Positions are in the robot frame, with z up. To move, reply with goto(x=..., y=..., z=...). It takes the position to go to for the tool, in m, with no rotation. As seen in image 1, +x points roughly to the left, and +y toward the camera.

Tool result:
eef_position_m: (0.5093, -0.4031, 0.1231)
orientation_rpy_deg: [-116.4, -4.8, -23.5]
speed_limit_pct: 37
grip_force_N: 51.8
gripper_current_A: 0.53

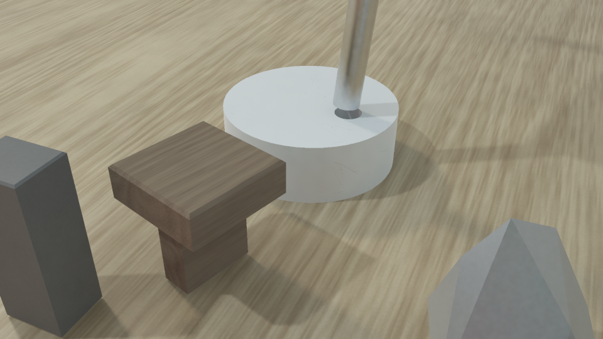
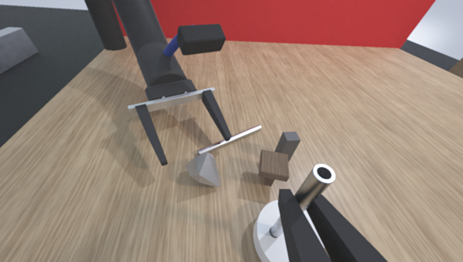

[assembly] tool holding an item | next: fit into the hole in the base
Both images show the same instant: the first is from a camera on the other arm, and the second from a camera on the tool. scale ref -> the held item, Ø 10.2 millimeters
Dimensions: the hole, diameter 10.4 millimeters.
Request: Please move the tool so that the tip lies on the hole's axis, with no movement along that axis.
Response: goto(x=0.5084, y=-0.4027, z=0.1231)

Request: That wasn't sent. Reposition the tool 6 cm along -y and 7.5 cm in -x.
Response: goto(x=0.4343, y=-0.4631, z=0.1231)

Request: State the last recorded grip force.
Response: 51.8 N
